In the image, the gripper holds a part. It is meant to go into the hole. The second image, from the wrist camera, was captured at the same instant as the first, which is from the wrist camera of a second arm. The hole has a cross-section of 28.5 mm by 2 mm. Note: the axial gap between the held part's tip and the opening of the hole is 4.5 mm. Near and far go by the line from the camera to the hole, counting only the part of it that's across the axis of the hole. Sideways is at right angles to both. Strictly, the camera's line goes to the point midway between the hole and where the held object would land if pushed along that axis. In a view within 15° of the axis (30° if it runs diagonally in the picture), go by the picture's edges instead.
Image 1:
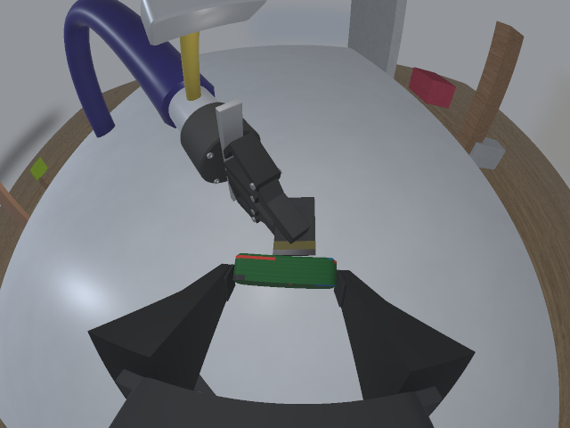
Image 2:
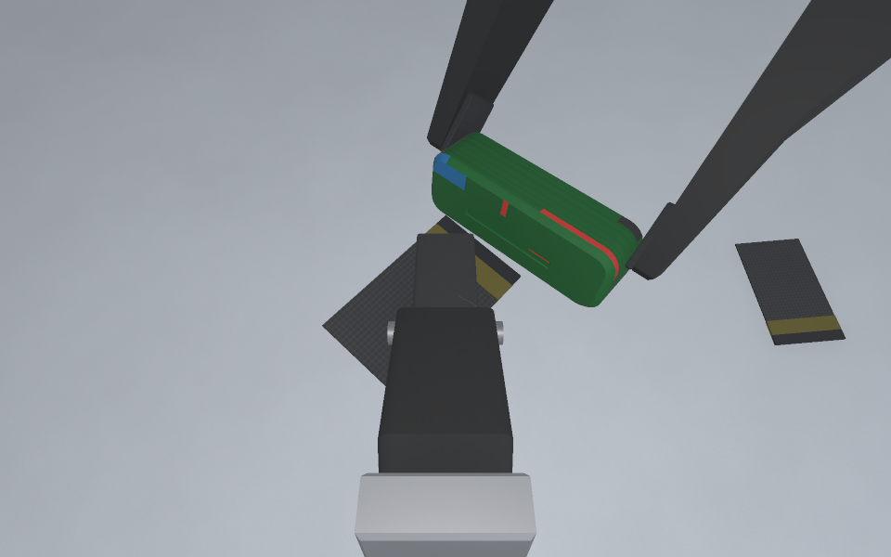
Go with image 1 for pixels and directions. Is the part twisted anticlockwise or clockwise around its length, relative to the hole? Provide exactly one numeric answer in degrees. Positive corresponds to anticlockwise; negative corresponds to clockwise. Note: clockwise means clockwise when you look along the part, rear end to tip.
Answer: -8
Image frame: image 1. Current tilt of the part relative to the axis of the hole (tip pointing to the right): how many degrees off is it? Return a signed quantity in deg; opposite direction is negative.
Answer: 0
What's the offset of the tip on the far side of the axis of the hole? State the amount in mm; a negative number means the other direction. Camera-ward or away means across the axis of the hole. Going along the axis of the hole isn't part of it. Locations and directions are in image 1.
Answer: 3.3
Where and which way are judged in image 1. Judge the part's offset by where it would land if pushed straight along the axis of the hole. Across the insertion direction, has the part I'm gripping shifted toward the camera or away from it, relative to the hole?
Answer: It has shifted away from the camera.
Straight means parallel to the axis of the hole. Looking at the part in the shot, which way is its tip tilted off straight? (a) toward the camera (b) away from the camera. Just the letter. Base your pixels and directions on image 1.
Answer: a
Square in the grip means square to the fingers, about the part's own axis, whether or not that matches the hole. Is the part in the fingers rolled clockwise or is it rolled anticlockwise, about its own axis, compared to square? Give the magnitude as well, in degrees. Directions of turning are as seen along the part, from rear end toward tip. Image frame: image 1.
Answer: 14° clockwise
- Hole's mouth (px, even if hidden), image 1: x=287, y=260
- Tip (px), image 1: x=293, y=255
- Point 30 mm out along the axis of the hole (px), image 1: x=289, y=216
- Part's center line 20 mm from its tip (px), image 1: x=295, y=228
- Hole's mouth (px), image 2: x=505, y=237
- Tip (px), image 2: x=482, y=245
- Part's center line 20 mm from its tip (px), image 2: x=434, y=292
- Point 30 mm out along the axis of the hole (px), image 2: x=432, y=300
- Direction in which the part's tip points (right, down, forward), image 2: [0.67, -0.64, 0.39]
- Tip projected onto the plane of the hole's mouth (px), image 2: x=492, y=237
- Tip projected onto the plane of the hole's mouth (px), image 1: x=293, y=262
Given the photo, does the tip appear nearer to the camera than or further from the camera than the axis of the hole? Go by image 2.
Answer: Further
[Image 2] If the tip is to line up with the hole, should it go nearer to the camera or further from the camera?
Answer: Nearer
